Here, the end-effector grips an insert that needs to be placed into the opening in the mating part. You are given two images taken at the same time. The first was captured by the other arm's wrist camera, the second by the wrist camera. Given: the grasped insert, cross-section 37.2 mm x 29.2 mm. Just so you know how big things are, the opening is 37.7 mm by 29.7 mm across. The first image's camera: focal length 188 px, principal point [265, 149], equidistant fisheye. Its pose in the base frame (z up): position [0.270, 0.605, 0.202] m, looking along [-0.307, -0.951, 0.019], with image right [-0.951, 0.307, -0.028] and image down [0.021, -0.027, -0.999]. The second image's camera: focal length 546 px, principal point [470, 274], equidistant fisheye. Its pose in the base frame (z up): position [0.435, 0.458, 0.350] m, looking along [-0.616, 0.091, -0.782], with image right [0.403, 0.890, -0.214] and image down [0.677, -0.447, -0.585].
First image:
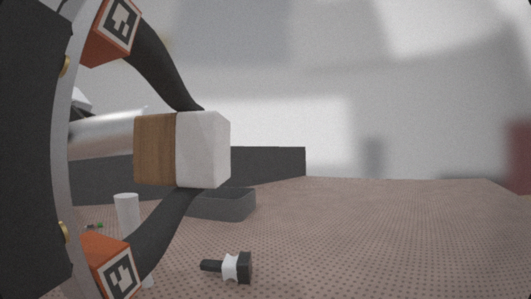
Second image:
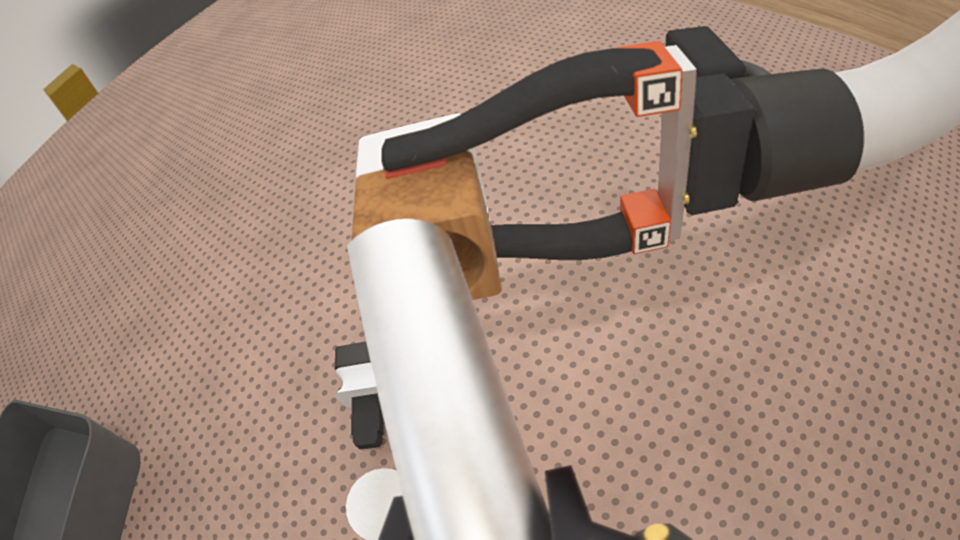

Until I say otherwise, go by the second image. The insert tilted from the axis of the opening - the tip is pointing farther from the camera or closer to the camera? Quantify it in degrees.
2.5° closer
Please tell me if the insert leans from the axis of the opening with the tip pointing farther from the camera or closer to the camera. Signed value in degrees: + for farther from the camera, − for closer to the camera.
-2.5
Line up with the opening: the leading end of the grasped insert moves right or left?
Right
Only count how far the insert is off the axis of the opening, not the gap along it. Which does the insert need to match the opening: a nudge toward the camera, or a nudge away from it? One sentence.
It needs a nudge away from the camera.
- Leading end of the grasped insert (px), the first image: [150, 128]
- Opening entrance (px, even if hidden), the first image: [150, 149]
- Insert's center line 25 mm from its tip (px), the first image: [125, 132]
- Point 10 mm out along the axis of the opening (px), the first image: [140, 149]
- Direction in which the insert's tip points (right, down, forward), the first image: [0.98, -0.09, 0.17]
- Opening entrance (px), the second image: [430, 270]
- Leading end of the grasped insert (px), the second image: [395, 258]
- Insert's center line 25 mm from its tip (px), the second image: [412, 323]
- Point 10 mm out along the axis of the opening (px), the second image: [432, 292]
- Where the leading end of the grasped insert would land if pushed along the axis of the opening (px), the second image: [395, 243]
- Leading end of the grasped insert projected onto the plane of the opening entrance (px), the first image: [156, 128]
